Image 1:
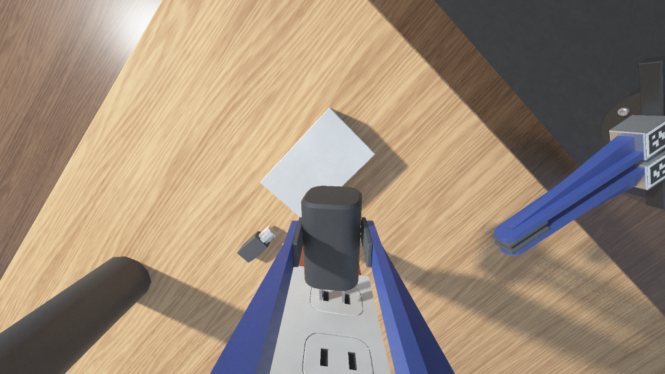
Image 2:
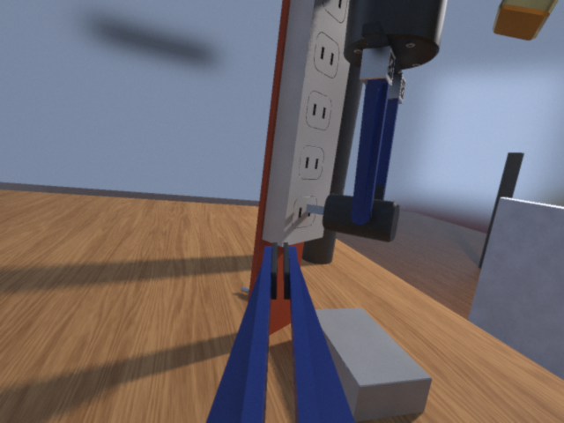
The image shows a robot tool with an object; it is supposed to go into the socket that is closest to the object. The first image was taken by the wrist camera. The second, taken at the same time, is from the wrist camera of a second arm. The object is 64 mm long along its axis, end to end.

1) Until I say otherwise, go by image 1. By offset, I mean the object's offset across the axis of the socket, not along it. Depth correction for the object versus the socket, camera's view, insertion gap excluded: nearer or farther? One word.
farther
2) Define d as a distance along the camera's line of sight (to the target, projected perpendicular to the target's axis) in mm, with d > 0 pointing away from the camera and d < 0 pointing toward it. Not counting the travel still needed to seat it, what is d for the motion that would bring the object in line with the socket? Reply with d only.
4
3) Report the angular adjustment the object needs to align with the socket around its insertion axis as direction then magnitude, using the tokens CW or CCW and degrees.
CCW 7.5
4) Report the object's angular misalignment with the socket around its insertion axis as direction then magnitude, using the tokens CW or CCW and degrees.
CW 7.5
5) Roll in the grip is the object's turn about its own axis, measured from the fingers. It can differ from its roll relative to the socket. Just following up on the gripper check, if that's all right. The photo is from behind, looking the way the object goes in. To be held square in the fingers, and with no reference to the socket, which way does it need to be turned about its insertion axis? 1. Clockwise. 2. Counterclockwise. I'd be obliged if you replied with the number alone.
2
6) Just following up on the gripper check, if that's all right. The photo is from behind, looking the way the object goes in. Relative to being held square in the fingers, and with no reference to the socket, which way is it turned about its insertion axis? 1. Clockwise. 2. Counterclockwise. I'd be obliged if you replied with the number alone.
1
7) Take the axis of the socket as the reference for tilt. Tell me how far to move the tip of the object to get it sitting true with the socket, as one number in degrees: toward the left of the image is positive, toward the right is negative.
9.7°
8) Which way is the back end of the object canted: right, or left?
It's canted left.
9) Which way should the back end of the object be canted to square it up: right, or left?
It should be canted right.
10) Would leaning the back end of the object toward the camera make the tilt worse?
Yes
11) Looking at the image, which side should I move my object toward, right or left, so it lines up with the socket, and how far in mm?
Right, 2 mm
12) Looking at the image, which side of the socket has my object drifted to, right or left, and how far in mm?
Left, 2 mm
